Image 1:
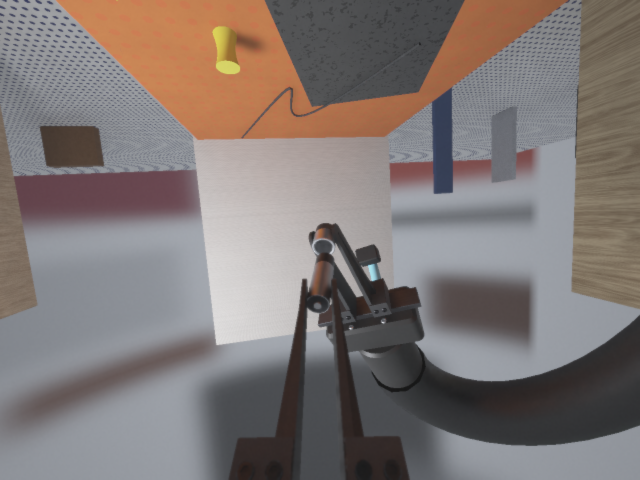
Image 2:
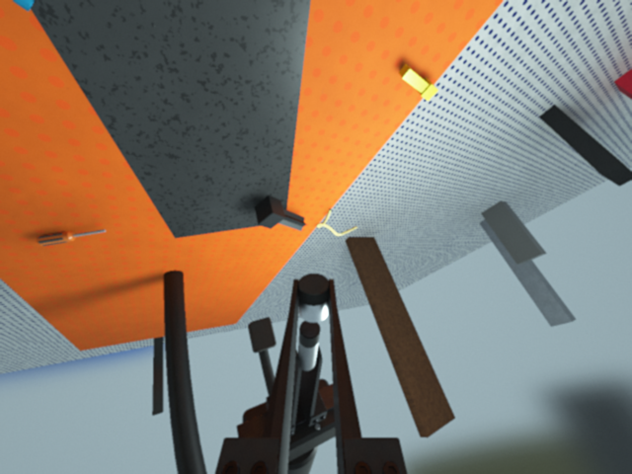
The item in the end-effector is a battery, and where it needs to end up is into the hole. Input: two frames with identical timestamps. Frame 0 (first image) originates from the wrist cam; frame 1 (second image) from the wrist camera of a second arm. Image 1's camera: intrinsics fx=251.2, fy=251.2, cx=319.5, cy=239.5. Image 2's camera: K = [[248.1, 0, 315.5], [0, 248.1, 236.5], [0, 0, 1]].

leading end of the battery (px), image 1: (325, 260)
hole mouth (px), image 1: (323, 247)
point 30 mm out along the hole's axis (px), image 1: (319, 273)
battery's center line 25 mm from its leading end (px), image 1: (322, 279)
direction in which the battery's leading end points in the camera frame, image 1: [0.11, -0.45, 0.89]
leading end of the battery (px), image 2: (310, 328)
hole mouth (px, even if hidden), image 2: (313, 311)
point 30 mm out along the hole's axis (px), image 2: (314, 340)
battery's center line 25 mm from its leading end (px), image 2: (308, 346)
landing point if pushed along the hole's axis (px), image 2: (309, 312)
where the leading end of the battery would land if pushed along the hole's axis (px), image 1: (327, 248)

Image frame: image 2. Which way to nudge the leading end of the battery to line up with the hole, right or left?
right

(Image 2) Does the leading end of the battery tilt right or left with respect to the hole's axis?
right

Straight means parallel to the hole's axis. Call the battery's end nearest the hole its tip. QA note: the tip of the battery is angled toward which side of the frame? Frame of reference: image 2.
Right

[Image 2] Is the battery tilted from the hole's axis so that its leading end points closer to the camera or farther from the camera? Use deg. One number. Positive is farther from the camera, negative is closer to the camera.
-8

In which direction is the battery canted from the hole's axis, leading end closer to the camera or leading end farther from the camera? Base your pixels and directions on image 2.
closer

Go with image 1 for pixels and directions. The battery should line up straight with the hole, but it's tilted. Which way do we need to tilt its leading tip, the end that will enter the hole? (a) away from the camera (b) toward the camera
b
